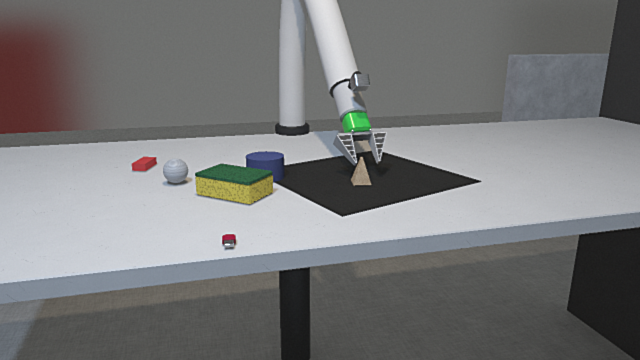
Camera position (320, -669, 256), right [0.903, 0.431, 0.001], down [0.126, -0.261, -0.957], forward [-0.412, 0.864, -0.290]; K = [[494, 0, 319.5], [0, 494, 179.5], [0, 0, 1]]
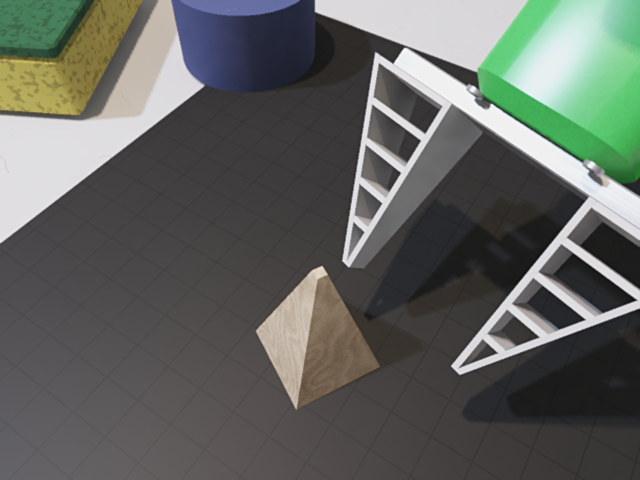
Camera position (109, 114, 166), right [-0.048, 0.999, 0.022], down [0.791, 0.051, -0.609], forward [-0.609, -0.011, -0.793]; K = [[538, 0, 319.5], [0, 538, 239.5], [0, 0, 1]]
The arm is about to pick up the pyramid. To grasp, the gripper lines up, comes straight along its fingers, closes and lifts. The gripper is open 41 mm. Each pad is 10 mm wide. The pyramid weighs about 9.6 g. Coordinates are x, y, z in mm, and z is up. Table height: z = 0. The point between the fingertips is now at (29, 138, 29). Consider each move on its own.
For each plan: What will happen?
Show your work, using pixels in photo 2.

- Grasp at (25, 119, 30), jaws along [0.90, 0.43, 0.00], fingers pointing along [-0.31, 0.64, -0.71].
Open fingertips: (310, 244) and (367, 355)
Their height above the table: 30 mm
Way in: clear.
The fingers overlap it by 16 mm from their tips.
Width at the pads: 14 mm
Once gripped, the pads press on it about 20° from head-on.
Weight: about 9.6 g
Center of mass: (317, 330)
The pads can hold that.
Answer: It's held firmly, and lifts cleanly.

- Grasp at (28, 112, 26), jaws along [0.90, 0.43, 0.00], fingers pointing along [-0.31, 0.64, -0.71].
Open fingertips: (288, 257) and (341, 368)
Their height above the table: 26 mm
Way in: clear.
The fingers overlap it by 10 mm from their tips.
Width at the pads: 16 mm
Once gripped, the pads press on it about 20° from head-on.
Weight: about 9.6 g
Center of mass: (317, 330)
The pads can hold that.
Answer: It's held firmly, and lifts cleanly.

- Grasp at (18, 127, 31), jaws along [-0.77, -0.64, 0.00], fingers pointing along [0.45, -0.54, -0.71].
Open fingertips: (325, 230) and (413, 322)
Their height above the table: 31 mm
Way in: clear.
Between the pads: nothing. They close 9 mm short of it.
Answer: The fingers miss it, and close on air.
